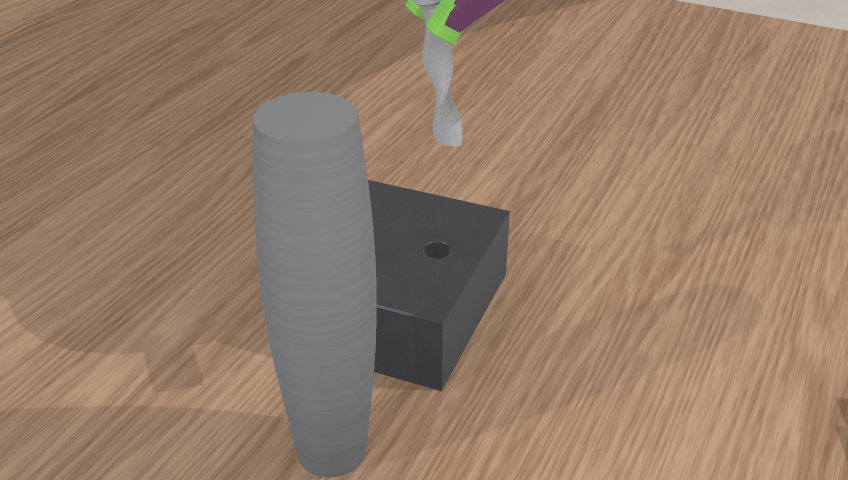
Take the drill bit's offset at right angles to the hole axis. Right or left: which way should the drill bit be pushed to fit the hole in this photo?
It should be pushed to the left.
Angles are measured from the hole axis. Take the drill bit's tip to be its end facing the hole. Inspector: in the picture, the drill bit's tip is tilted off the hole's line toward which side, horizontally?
Right
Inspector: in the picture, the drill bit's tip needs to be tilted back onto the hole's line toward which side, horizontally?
Left
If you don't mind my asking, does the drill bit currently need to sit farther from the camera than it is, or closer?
farther
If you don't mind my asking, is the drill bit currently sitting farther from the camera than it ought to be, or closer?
closer
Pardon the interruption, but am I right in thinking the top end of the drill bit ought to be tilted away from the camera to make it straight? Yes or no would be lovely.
No
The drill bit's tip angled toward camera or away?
toward
